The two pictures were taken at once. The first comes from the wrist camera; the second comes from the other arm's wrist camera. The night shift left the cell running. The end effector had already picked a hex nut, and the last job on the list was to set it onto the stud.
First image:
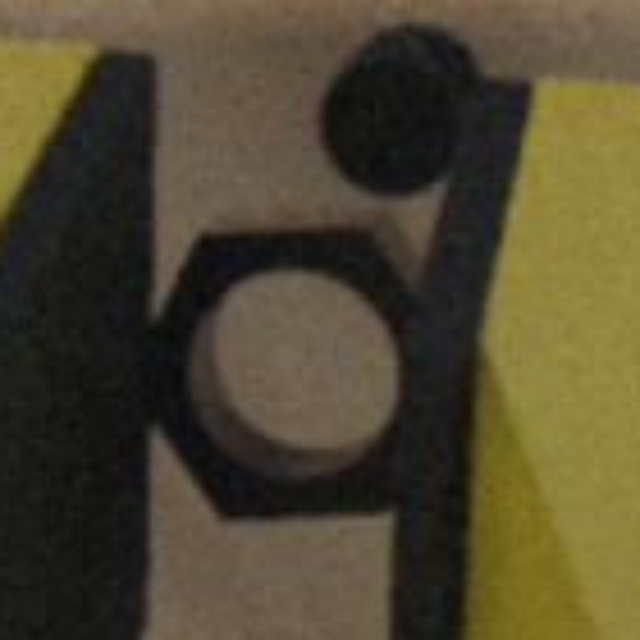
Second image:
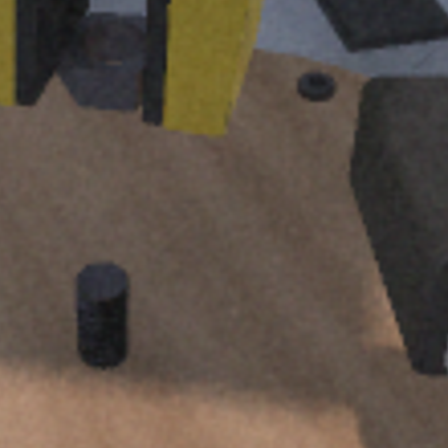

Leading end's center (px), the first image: (315, 349)
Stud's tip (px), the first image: (391, 125)
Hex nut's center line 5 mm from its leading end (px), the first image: (294, 374)
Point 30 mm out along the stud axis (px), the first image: (305, 238)
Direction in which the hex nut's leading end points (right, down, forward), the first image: [0.03, -0.22, 0.98]
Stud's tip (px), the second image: (102, 279)
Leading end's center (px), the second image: (112, 81)
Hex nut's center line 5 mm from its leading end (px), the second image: (113, 42)
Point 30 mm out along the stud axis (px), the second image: (98, 60)
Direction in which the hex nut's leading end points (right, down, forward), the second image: [0.01, 0.78, 0.62]
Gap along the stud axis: 23.9 mm
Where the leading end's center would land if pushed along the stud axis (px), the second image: (113, 249)
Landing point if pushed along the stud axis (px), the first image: (381, 245)
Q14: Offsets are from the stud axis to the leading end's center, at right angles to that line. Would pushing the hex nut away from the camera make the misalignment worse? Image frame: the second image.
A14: Yes
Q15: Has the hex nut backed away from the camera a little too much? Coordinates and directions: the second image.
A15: Yes
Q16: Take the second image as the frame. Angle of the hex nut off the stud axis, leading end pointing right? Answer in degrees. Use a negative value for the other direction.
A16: -1.6
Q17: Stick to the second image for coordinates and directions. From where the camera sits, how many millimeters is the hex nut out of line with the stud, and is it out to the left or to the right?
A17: 1.3 mm, to the right
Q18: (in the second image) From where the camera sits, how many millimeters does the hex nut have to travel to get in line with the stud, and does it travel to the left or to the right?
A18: 1.3 mm, to the left
